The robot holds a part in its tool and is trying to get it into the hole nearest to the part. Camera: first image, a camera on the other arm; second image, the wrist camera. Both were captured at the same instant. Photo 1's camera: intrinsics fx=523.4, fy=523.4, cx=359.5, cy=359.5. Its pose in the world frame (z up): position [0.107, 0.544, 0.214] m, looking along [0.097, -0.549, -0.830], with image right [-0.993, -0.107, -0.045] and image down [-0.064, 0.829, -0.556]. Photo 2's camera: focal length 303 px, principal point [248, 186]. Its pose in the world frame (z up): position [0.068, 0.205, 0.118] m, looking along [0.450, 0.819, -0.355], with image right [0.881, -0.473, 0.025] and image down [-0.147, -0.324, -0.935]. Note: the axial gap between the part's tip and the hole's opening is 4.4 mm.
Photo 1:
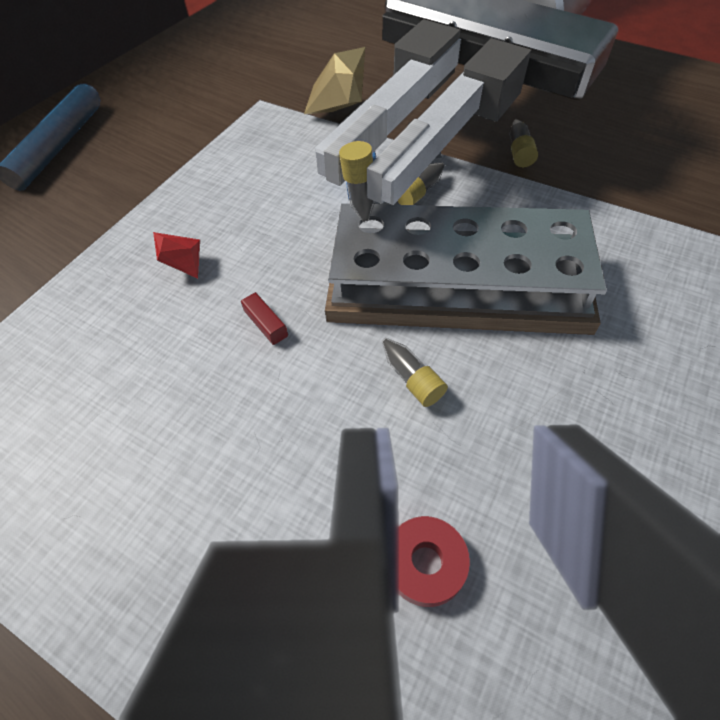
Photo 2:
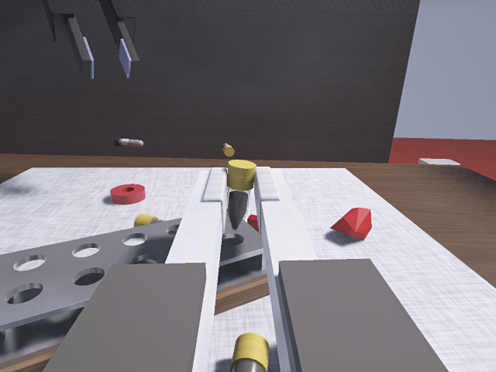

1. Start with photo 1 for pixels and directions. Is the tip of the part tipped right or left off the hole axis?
Right
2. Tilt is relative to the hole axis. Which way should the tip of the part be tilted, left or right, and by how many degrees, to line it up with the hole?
Left, 4.4 degrees
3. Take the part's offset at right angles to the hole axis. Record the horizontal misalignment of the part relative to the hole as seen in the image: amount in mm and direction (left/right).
3 mm left
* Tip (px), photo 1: [365, 220]
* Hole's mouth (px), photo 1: [371, 224]
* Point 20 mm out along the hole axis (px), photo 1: [369, 192]
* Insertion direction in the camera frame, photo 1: [0.05, 0.56, 0.83]
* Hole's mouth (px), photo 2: [232, 239]
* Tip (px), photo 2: [234, 229]
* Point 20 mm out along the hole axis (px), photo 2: [232, 206]
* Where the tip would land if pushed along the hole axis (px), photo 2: [234, 236]
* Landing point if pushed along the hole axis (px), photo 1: [365, 227]
